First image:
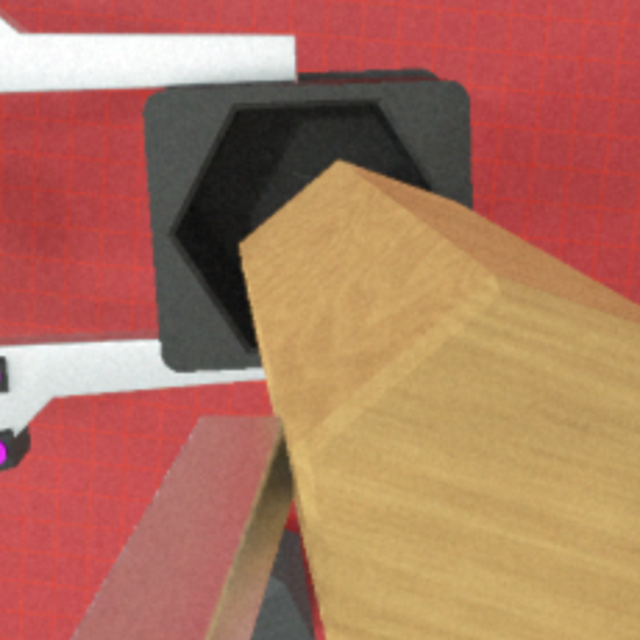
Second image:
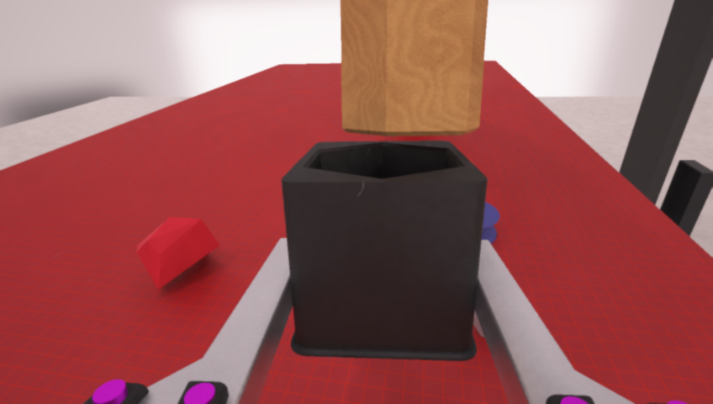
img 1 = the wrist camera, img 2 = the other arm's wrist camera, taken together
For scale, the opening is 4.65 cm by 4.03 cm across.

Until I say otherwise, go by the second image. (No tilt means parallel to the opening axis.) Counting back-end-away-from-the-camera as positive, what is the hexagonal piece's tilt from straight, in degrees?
5 degrees
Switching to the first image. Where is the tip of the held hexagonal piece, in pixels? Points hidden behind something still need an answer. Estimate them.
[359, 284]
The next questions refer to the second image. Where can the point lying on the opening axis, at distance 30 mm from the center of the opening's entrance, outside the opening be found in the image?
[382, 44]
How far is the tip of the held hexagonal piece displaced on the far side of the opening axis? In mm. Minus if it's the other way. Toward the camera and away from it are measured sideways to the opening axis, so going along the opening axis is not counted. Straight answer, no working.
7
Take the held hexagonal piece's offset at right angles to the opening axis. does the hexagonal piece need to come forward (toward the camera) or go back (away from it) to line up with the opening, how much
forward, 7 mm
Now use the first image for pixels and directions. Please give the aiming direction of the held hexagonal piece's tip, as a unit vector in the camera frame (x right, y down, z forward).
[-0.17, -0.18, 0.97]
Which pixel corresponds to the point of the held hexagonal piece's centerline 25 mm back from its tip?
[383, 316]
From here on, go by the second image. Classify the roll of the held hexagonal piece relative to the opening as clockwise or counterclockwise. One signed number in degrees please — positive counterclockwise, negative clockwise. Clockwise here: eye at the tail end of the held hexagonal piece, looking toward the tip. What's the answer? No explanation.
-22
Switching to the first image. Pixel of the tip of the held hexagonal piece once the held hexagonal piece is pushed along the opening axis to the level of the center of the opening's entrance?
[357, 277]
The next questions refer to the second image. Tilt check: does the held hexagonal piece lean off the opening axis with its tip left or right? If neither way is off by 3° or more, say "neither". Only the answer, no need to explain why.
neither
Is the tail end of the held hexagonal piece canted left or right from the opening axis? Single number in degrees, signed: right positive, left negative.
0
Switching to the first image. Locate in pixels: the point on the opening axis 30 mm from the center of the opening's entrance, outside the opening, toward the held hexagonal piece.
[318, 257]
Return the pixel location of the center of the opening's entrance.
[314, 228]
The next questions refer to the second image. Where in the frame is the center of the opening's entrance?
[382, 156]
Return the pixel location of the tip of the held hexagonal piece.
[411, 131]
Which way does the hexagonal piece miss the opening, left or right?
right
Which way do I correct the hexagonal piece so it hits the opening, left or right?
left
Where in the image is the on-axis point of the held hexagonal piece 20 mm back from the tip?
[413, 61]
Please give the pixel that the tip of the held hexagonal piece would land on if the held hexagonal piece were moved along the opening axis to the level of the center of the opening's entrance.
[410, 151]
